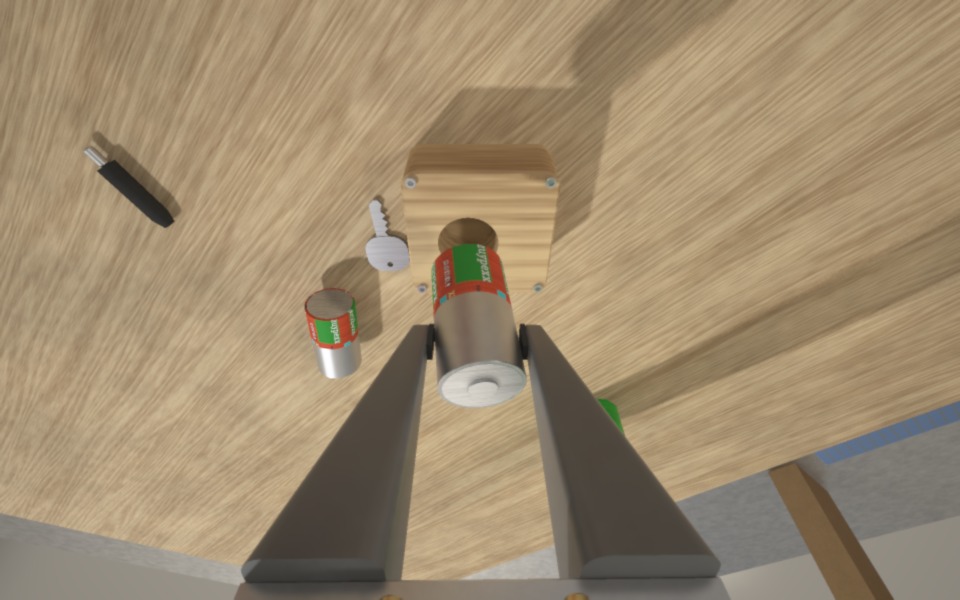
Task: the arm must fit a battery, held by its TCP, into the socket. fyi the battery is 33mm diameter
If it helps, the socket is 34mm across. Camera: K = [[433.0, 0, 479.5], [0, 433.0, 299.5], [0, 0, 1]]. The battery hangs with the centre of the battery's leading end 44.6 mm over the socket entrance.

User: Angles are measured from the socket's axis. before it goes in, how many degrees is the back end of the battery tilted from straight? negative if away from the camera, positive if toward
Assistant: -6°
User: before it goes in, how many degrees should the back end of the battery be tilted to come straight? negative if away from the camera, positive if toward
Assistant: +6°
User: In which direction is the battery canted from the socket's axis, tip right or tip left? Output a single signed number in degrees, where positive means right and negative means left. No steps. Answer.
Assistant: -6
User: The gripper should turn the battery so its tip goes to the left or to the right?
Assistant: So the tip goes to the right.
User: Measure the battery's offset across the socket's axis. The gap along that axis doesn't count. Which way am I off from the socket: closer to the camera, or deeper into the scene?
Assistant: Closer to the camera.
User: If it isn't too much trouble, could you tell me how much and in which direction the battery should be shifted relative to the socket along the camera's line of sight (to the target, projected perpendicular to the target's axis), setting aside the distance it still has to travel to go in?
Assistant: 15.9 mm away from the camera
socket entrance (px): (468, 244)
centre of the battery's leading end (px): (467, 270)
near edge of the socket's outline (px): (468, 217)
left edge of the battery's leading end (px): (431, 272)
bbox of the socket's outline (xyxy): [438, 217, 498, 267]
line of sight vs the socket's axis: 35 degrees
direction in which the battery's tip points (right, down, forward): [-0.11, -0.74, 0.66]
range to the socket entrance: 24.5 cm
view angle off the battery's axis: 45 degrees
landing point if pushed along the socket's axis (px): (467, 219)
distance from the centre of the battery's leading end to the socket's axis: 1.60 cm
